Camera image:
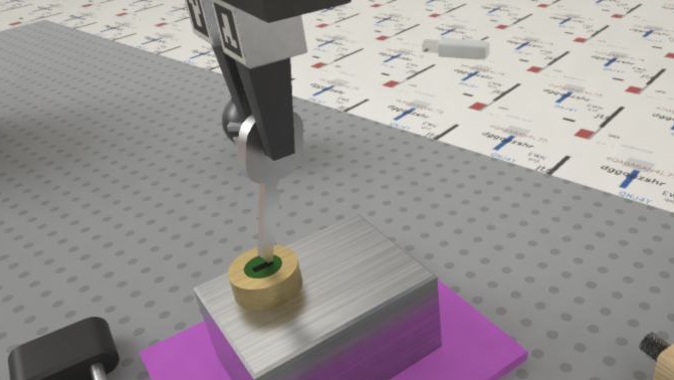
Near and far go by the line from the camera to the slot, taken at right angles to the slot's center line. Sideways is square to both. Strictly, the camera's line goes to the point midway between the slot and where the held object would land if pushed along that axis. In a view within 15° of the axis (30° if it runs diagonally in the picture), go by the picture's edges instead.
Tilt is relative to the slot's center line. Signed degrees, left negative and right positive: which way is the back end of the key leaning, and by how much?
+14°
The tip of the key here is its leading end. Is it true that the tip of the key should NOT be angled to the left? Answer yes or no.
yes
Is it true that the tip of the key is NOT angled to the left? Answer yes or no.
no
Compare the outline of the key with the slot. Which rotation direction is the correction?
Clockwise
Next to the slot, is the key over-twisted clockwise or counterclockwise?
counterclockwise
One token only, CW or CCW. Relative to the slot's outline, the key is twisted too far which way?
CCW
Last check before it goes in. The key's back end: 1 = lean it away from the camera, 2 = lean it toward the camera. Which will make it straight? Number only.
2
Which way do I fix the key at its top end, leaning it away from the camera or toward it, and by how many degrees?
Toward the camera, 4°
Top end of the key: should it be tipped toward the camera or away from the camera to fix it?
toward
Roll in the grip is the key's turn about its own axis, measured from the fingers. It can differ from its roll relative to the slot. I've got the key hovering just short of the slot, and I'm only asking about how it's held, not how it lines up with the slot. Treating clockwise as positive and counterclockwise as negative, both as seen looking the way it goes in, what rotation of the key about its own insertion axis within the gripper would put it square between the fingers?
16°
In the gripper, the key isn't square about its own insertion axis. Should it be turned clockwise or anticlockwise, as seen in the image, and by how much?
clockwise, 16°
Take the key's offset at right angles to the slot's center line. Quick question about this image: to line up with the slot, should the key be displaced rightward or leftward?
It should be displaced leftward.
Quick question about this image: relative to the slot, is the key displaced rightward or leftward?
It's displaced rightward.
